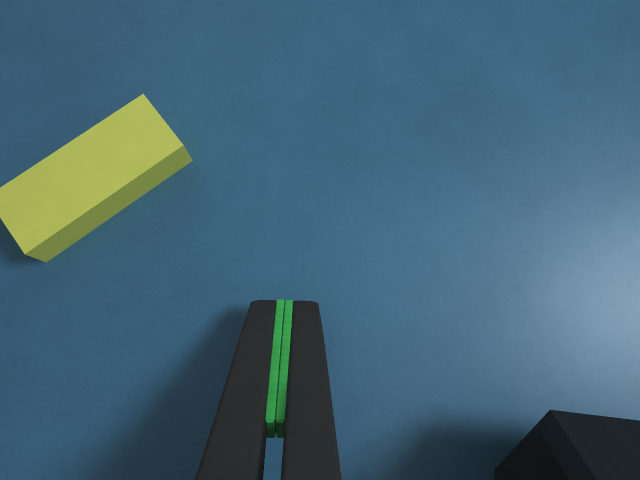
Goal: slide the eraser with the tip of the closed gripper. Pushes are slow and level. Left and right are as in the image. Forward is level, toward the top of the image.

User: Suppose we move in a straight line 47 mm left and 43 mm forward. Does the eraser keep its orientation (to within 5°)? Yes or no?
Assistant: No
